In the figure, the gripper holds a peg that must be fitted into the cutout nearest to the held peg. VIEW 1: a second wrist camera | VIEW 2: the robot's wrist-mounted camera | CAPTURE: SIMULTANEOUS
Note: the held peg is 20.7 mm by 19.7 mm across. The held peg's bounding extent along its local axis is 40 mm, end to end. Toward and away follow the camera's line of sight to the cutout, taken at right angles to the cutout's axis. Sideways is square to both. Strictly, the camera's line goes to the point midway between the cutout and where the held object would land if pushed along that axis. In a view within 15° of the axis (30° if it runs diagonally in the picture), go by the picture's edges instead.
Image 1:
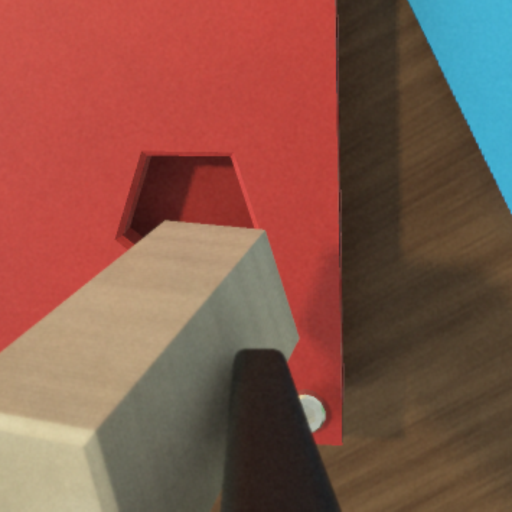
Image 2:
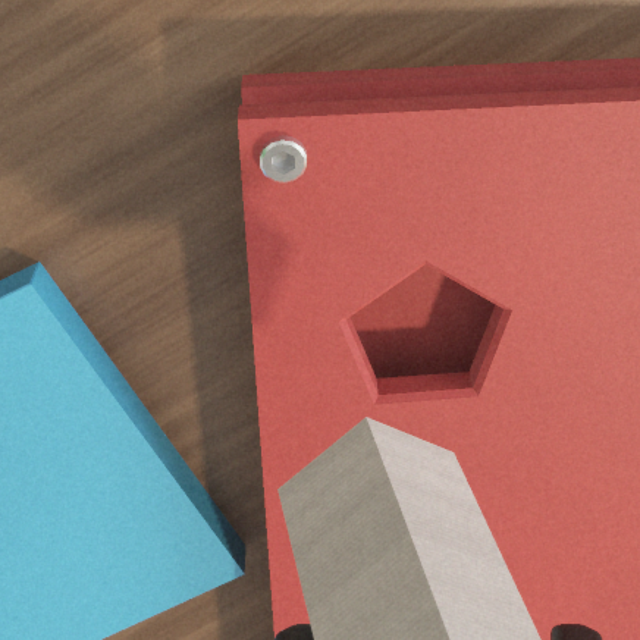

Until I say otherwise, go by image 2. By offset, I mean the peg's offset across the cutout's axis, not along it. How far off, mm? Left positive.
10.0 mm

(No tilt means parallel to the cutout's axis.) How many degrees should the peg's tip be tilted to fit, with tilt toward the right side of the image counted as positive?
10.2°
